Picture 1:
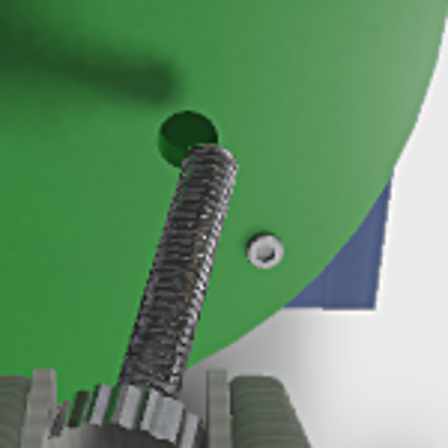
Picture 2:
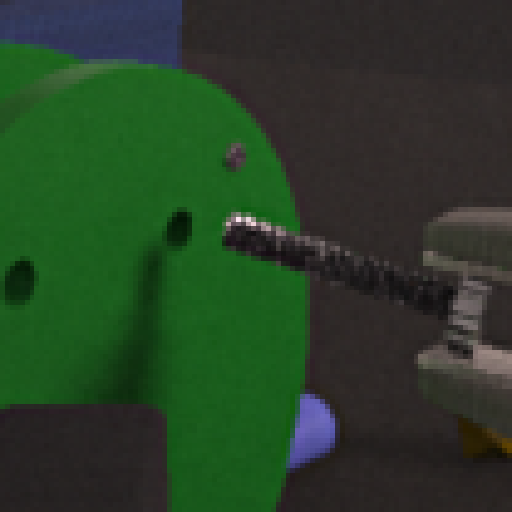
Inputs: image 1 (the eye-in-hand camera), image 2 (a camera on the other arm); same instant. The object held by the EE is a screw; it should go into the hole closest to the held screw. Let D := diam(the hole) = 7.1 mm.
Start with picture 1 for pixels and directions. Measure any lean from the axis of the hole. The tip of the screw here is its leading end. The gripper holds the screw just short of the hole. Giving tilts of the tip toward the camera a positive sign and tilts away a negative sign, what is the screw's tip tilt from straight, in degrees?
+16.0°
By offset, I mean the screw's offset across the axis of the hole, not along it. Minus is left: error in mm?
2.6 mm
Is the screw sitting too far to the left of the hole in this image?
No
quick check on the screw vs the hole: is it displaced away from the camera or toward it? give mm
toward the camera, 2.0 mm
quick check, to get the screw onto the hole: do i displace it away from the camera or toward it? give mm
away from the camera, 2.0 mm
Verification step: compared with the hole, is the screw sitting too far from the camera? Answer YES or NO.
NO
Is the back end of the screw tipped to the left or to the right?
left
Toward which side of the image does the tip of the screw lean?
Right
